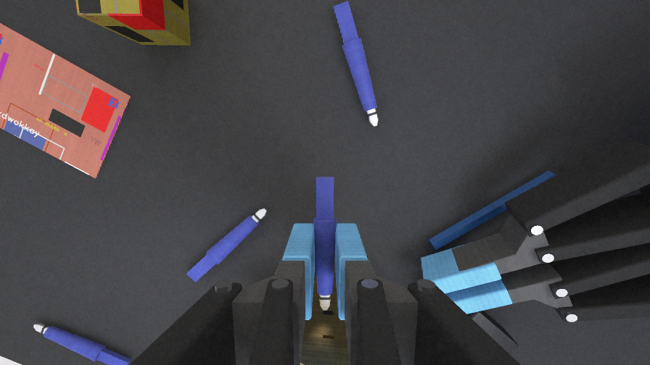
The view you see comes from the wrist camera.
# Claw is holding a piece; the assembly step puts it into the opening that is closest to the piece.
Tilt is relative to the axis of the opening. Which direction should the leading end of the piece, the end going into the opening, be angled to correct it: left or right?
left
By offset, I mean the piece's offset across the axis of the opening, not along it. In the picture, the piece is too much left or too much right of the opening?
Too much left
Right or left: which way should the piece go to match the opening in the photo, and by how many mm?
Right, 2 mm
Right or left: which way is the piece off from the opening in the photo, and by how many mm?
Left, 2 mm
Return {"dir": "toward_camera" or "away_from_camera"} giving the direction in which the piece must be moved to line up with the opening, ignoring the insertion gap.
{"dir": "away_from_camera"}
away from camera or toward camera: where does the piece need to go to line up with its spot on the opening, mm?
away from camera, 4 mm
